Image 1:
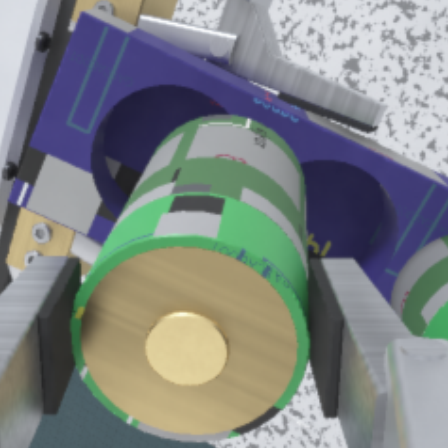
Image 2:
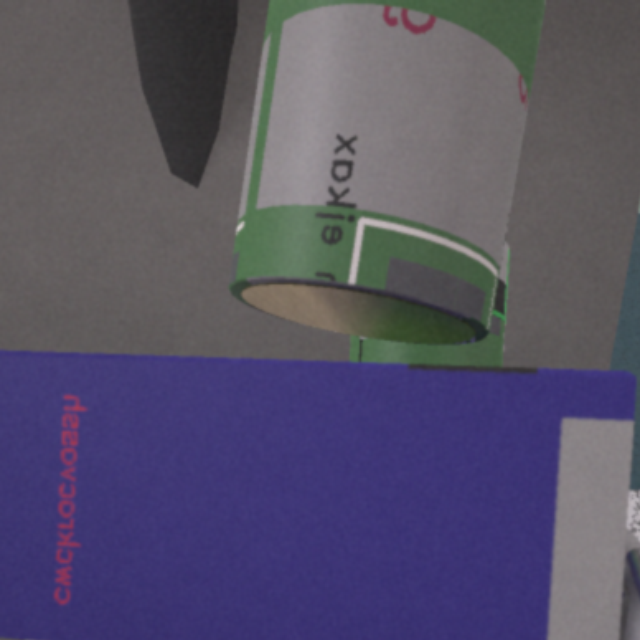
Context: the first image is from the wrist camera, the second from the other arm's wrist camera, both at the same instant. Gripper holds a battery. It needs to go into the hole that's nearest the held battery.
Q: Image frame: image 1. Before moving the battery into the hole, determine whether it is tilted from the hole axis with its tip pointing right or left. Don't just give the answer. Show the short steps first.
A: Tip at [224, 193]
50 mm back along its center line: [196, 308]
If it were straight, that would be at [220, 282]
The difference has a component of 23.6 px left
At about 6.8 px/mm, that's 23.6 / 6.8 = 3.5 mm
Its tail end leans asin(3.5 / 50) = 4° that way, so its tip points right
So: Right
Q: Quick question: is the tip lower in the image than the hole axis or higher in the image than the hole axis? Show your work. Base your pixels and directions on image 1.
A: Tip at [224, 193], hole at [168, 164]
Gap along the axis ≈ 12.5 mm
Pushed straight in, it lands at [225, 178]
Its miss has a component of 13.5 px down in the image
Scale that way ≈ 4.44 px/mm
Offset = 13.5 / 4.44 = 3.0 mm
So: Lower
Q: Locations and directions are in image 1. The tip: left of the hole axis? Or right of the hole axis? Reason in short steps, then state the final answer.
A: Tip at [224, 193], hole at [168, 164]
Gap along the axis ≈ 12.5 mm
Pushed straight in, it lands at [225, 178]
Its miss has a component of 56.4 px right
Scale that way ≈ 4.54 px/mm
Offset = 56.4 / 4.54 = 12.4 mm
So: Right
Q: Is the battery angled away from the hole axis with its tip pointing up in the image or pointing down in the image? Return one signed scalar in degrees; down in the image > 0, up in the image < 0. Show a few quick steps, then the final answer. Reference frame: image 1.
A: Tip at [224, 193]
50 mm back along its center line: [196, 308]
If it were straight, that would be at [220, 282]
The difference has a component of 27.1 px down in the image
At about 6.26 px/mm, that's 27.1 / 6.26 = 4.3 mm
Its tail end leans asin(4.3 / 50) = 5° that way, so its tip points up in the image
So: -5
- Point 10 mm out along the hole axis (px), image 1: [164, 175]
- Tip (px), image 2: [359, 318]
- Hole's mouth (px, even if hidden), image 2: [353, 406]
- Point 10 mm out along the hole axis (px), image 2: [359, 314]
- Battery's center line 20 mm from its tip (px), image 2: [384, 157]
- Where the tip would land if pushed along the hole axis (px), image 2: [353, 416]
